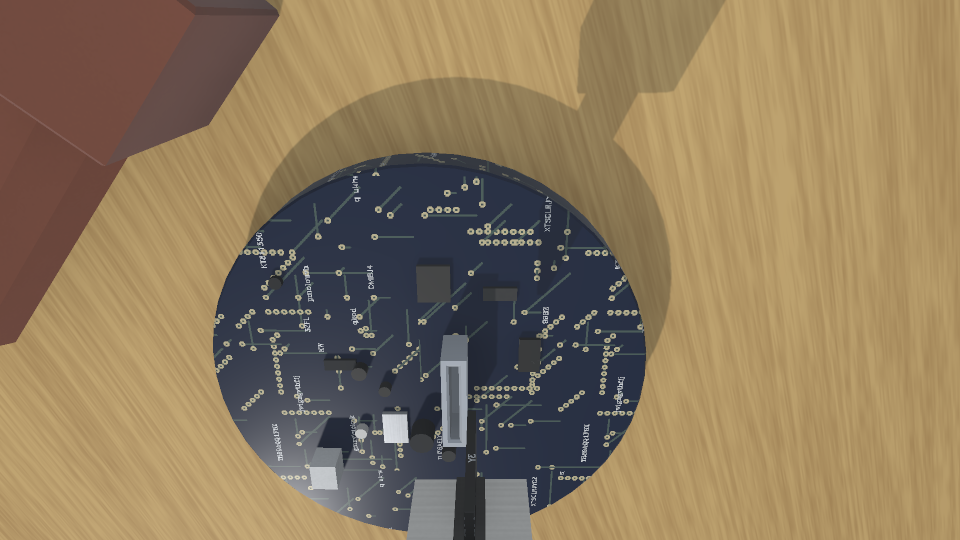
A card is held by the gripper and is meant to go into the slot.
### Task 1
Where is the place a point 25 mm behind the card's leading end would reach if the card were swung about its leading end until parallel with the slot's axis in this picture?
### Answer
(470, 528)
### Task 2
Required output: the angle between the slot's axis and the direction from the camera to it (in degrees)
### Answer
37°
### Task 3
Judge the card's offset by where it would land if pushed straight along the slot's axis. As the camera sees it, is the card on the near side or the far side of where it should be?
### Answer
the far side
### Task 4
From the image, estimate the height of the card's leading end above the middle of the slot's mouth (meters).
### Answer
0.0154 m
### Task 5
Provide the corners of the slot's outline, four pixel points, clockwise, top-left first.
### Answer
(448, 367), (458, 367), (459, 441), (450, 441)
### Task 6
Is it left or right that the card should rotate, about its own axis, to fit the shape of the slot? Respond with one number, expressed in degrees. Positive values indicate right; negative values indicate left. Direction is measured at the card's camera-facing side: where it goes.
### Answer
1
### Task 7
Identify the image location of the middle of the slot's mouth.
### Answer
(454, 405)
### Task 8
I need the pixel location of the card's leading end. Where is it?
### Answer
(472, 449)
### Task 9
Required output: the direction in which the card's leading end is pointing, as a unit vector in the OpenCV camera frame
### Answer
[0.00, -0.40, 0.92]
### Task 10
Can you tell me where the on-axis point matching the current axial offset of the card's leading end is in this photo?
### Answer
(451, 443)
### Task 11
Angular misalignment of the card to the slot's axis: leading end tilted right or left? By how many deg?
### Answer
0°
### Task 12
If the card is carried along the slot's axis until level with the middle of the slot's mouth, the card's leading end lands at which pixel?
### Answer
(473, 411)
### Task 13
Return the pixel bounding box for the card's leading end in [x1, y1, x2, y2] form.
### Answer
[467, 410, 477, 485]
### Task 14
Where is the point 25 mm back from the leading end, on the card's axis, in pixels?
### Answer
(470, 528)
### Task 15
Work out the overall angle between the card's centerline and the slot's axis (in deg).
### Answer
0°
